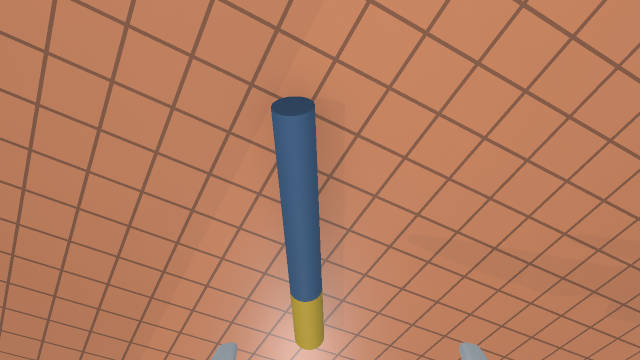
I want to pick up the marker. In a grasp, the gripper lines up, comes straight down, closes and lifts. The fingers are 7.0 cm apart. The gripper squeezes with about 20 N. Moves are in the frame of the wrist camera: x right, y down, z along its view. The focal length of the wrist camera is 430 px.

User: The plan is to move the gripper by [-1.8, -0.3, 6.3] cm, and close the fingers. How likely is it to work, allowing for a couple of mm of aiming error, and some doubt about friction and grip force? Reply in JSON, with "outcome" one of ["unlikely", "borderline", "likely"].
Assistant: {"outcome": "unlikely"}
